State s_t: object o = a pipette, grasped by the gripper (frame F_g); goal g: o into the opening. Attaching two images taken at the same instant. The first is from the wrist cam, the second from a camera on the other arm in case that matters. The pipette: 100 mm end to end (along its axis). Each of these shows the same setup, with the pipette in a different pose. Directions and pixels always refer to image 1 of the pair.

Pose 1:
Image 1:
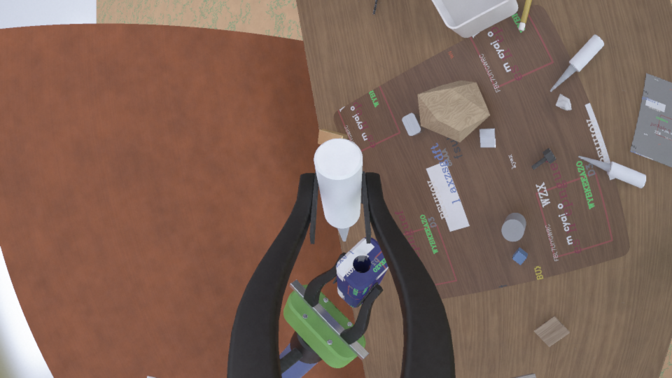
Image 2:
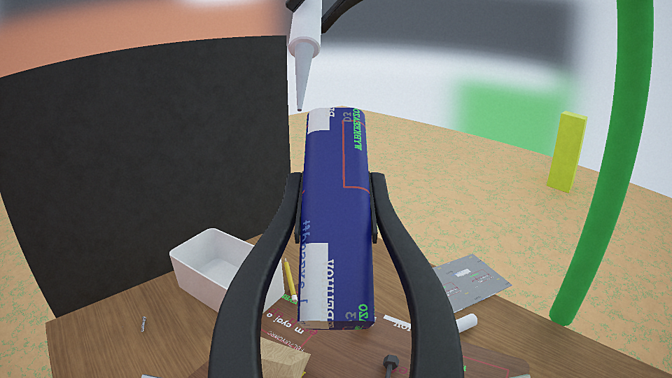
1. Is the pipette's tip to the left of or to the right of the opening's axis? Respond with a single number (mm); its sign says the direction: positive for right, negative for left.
-13.2
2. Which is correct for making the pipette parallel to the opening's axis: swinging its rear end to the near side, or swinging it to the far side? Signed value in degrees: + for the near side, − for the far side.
-1
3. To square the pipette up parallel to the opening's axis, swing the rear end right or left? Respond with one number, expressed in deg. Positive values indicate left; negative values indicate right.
-2
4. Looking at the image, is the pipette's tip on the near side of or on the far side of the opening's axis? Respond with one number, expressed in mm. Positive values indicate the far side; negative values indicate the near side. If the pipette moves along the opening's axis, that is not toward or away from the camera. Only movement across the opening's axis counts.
11.8
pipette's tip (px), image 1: x=344, y=239
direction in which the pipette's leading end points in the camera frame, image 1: [0.04, 0.44, 0.89]

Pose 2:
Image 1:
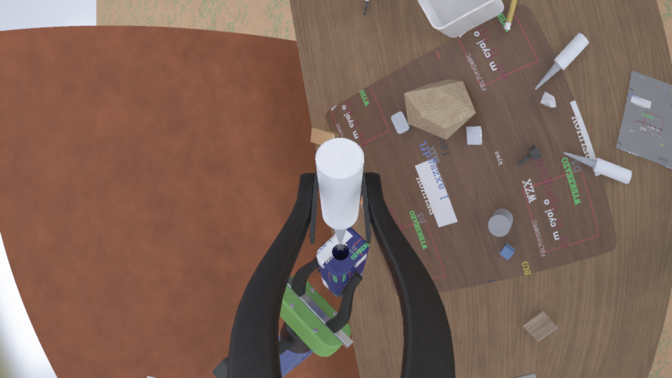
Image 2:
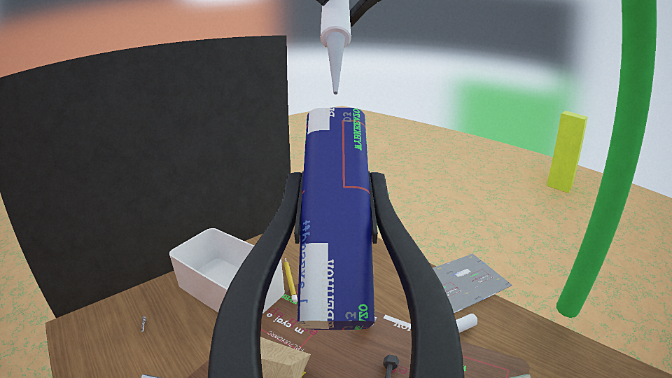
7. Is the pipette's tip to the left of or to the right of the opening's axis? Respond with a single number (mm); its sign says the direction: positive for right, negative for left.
0.0
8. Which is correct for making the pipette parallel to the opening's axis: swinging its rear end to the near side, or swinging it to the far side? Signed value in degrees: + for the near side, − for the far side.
0
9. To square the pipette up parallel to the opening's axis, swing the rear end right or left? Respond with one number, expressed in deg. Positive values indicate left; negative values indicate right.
0
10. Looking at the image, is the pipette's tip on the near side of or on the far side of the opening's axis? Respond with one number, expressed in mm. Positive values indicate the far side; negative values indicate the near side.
0.0
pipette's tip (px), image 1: x=340, y=242
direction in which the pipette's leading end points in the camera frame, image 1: [0.01, 0.46, 0.89]

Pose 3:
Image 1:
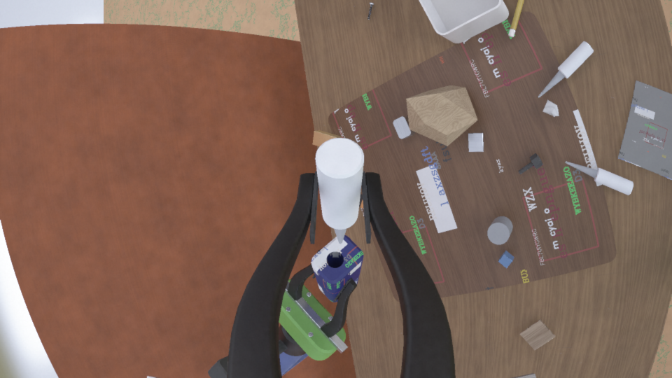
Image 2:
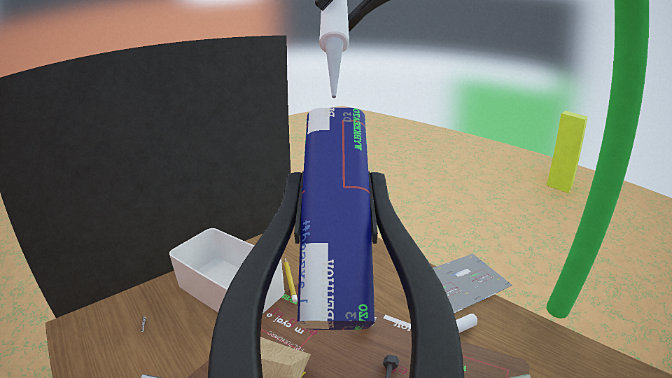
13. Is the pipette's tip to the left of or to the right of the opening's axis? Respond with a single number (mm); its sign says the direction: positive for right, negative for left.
4.0
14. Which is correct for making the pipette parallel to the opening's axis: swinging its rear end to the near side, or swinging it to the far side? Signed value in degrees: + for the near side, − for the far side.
0
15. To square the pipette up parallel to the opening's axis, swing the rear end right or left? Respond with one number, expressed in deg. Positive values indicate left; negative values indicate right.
0
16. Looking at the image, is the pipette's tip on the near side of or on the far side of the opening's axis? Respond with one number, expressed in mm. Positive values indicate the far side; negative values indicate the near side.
4.6
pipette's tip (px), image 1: x=340, y=242
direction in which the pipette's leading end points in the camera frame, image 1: [0.01, 0.46, 0.89]
